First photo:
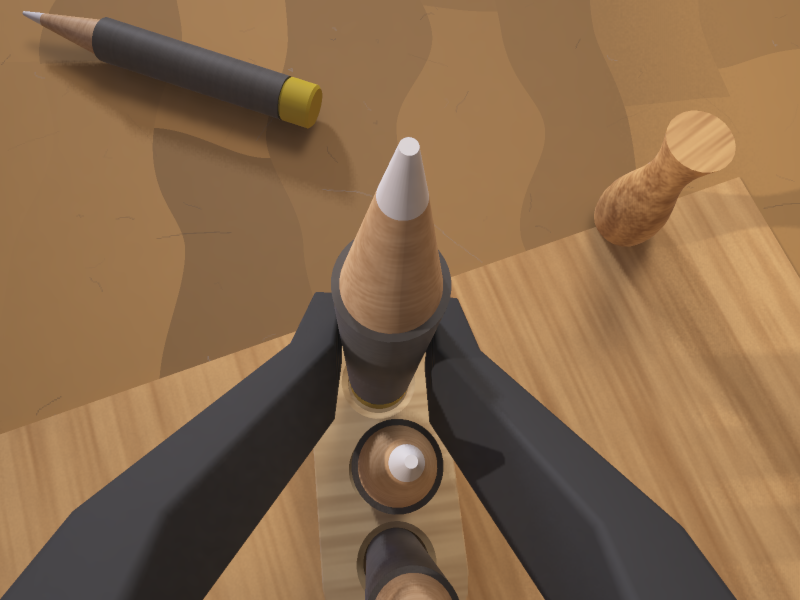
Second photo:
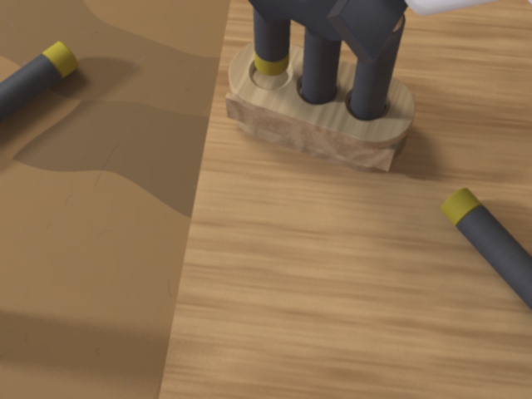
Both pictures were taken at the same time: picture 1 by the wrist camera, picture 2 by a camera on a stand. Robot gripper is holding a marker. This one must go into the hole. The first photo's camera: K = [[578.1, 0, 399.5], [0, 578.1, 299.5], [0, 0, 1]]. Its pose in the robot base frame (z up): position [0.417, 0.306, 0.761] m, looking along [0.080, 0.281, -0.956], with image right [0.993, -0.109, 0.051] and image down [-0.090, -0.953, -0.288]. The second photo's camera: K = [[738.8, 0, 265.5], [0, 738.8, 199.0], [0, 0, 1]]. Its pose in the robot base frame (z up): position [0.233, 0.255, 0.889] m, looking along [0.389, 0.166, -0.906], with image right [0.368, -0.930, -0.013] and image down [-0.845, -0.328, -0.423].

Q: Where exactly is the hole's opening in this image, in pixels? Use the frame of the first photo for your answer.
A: [378, 381]
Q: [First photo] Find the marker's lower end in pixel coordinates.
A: [379, 379]
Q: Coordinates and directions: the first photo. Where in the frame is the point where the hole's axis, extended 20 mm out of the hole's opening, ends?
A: [379, 369]
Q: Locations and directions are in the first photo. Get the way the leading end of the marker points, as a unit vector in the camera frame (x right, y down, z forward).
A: [-0.05, 0.28, 0.96]
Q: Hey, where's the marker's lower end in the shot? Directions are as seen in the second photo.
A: [272, 63]
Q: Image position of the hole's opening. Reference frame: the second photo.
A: [270, 71]
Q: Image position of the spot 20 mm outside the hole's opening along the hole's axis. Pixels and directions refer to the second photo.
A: [270, 46]
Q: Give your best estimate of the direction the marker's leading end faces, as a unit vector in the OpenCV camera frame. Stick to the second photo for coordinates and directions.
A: [0.01, 0.42, 0.91]
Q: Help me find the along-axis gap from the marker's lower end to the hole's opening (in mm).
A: 7.4
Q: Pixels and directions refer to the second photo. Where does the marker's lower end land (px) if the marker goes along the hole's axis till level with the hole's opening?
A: [272, 72]
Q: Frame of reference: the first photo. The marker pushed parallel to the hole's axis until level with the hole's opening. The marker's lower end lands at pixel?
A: [378, 383]
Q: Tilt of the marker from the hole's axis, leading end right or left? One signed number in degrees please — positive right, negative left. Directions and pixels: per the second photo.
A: 0
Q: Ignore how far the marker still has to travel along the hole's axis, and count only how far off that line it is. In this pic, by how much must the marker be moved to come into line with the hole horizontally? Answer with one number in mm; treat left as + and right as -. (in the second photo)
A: +0.6 mm
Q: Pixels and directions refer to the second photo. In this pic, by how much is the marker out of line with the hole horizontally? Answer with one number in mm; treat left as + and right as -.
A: -0.6 mm
